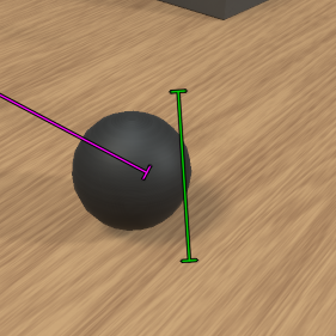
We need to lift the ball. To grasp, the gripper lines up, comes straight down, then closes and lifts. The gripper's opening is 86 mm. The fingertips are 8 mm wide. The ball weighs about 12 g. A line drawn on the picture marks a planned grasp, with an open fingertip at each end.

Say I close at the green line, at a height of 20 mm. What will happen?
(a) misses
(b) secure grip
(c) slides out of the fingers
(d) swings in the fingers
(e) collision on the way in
c
